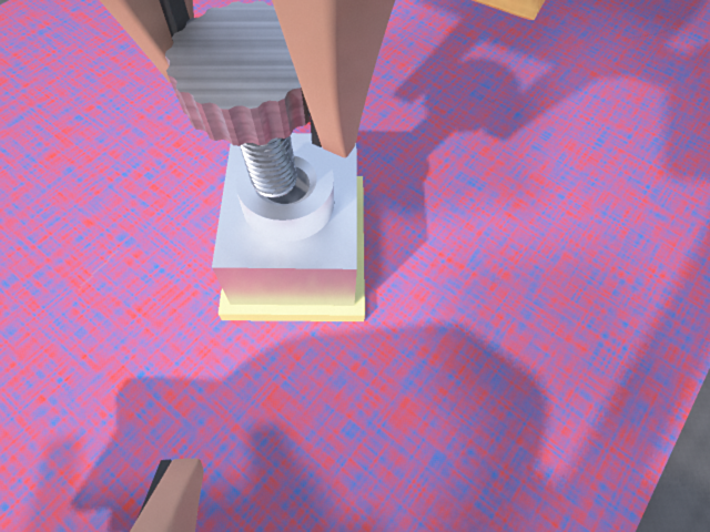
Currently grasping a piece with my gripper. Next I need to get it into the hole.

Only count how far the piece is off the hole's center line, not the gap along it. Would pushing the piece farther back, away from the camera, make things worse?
No
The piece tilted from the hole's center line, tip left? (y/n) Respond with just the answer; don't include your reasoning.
No
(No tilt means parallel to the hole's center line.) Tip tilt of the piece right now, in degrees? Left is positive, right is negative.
-2°
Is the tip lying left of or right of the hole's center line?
Left
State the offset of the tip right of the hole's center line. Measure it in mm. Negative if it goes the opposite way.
-3
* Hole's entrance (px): (284, 179)
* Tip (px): (274, 179)
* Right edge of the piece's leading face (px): (296, 175)
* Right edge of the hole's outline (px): (309, 176)
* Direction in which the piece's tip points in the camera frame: [0.00, 0.45, 0.89]
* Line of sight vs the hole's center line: 38°
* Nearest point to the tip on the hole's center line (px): (283, 167)
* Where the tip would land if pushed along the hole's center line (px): (276, 191)
